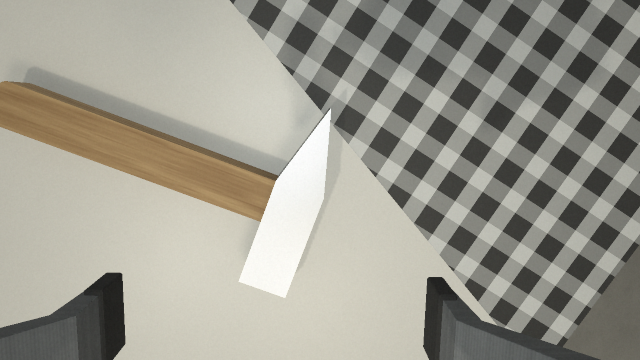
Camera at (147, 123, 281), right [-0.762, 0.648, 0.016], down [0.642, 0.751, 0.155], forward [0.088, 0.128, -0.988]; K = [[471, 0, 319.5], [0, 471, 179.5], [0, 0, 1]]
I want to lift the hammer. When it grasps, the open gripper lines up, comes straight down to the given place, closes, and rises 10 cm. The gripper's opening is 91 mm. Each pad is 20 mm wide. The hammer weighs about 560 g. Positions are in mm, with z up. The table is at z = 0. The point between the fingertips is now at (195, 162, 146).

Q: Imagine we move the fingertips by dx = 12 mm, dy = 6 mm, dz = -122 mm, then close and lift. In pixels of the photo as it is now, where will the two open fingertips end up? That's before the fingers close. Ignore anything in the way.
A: (201, 237) and (363, 239)

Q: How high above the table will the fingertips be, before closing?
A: 24 mm

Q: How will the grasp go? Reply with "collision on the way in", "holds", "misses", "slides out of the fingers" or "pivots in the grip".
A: holds

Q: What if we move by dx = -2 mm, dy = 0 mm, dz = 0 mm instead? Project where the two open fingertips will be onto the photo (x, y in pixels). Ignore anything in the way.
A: (130, 303) and (430, 307)

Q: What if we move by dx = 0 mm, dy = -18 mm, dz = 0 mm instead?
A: (81, 264) and (387, 269)

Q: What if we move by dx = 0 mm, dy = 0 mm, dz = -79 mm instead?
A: (191, 236) and (385, 239)

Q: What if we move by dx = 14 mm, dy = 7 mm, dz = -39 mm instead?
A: (150, 300) and (384, 303)

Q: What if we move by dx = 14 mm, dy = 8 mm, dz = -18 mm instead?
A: (130, 327) and (394, 331)

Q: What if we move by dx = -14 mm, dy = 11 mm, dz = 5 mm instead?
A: (179, 312) and (488, 316)
